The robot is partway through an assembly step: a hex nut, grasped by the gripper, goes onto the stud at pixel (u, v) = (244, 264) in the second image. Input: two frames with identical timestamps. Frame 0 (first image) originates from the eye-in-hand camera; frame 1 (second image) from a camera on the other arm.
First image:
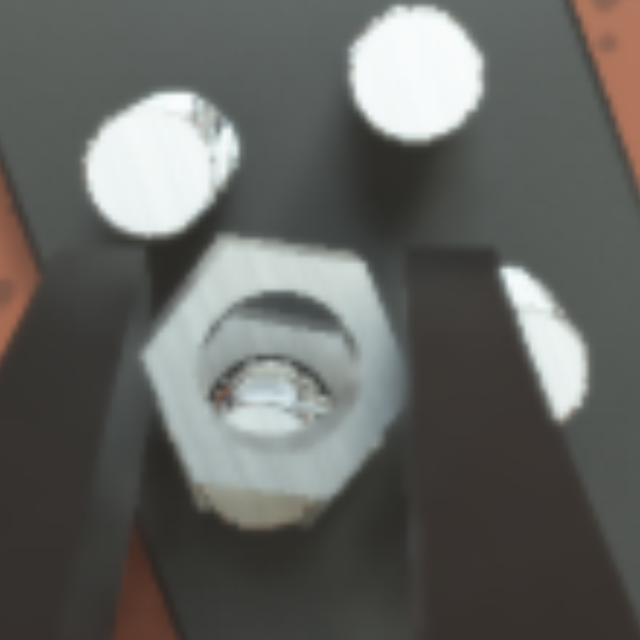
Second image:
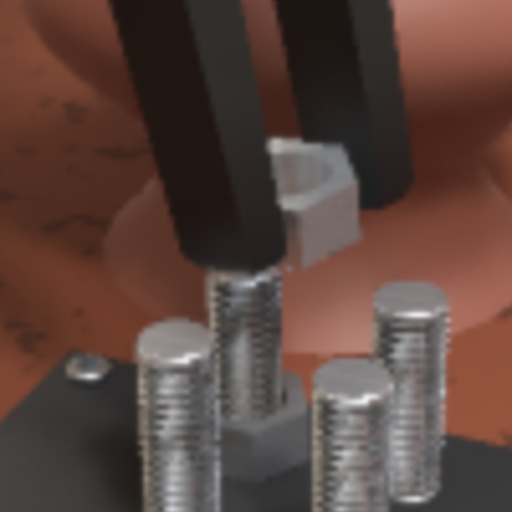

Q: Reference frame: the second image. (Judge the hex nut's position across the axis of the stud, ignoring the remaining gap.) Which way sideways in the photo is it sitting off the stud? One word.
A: right
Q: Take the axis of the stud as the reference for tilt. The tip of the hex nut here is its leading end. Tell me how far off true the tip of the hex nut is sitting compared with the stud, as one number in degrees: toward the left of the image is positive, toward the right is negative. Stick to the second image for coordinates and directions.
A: -4°
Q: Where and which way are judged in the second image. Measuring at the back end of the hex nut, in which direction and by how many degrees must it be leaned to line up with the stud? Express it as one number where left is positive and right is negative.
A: -4°
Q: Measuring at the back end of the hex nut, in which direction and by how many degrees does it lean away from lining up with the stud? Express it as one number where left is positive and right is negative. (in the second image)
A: +4°
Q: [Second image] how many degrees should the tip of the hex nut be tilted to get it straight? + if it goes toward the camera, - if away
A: +4°
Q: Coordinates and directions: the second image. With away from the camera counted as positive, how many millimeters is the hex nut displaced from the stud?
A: -5.8 mm
